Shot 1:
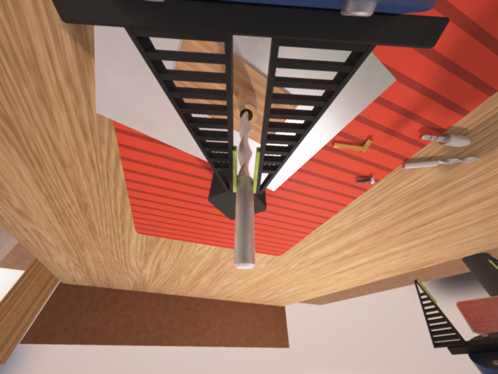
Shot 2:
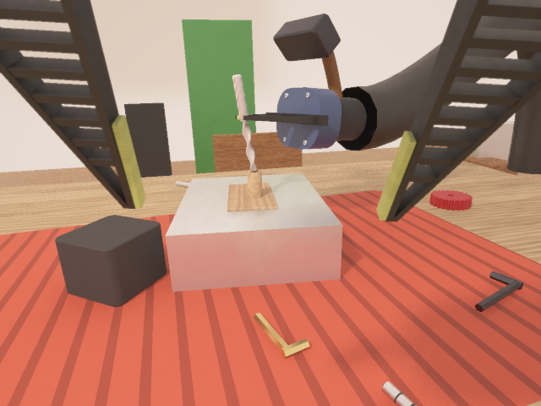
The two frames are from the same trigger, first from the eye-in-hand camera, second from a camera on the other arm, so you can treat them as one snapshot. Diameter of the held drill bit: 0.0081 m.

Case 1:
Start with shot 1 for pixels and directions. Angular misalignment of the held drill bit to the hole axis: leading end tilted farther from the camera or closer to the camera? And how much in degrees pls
9° closer

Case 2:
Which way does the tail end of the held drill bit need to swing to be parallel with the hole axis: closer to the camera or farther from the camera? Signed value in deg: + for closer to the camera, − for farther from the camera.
+9

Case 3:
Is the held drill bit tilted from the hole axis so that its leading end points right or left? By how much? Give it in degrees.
1° left

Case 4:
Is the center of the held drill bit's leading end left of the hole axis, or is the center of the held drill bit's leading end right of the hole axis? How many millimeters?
0.6 mm left

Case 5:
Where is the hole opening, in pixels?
[246, 115]

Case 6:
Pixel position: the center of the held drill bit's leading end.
[245, 116]

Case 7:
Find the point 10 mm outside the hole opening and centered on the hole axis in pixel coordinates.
[245, 123]

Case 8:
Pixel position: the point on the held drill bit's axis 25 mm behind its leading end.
[245, 144]

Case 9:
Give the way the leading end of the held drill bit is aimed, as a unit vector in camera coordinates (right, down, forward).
[-0.01, -0.84, 0.54]

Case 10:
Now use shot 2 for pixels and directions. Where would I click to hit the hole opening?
[254, 171]

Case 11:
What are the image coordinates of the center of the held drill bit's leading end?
[253, 170]

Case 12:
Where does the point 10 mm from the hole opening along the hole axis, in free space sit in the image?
[253, 161]

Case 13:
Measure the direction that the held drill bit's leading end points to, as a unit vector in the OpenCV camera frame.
[0.15, 0.90, 0.41]

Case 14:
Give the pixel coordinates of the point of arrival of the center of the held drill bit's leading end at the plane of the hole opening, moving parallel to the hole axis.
[253, 171]

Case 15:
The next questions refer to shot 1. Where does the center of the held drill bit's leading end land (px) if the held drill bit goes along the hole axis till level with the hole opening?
[245, 116]

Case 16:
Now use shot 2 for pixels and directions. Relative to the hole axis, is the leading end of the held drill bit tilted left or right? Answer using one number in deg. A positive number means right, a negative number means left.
+7

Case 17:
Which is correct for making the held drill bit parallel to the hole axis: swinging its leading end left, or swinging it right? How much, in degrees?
7° left
